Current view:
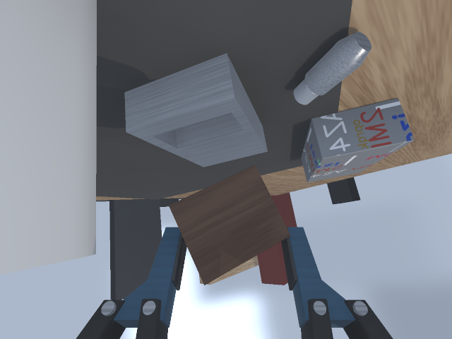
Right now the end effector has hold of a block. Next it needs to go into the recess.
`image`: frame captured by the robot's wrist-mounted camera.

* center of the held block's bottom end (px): (212, 186)
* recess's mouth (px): (200, 133)
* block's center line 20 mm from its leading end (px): (229, 221)
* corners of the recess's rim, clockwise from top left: (152, 136), (231, 112), (244, 130), (177, 148)
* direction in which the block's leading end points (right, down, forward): [-0.44, -0.89, 0.11]
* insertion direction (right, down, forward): [-0.15, -0.96, 0.25]

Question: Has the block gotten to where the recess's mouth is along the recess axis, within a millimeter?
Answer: no
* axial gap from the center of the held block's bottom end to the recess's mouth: 32 mm
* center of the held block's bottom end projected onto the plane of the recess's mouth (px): (205, 130)
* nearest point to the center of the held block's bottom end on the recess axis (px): (207, 188)
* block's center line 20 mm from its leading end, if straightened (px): (217, 225)

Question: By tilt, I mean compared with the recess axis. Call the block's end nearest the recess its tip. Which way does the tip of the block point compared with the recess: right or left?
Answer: Left

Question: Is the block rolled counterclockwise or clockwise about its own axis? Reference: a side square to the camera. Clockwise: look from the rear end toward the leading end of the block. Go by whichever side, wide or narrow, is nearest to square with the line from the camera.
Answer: clockwise

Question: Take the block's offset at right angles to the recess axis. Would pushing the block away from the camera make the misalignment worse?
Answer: No

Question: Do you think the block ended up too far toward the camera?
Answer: Yes

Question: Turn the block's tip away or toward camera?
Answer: away

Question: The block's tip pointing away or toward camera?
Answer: toward

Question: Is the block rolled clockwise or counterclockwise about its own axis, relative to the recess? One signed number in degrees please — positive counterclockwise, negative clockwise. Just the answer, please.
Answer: -25.1

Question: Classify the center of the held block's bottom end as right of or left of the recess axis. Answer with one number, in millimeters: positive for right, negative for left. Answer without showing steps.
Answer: +3

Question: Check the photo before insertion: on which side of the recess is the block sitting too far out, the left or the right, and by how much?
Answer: The right, 3 mm
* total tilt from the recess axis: 18.6°
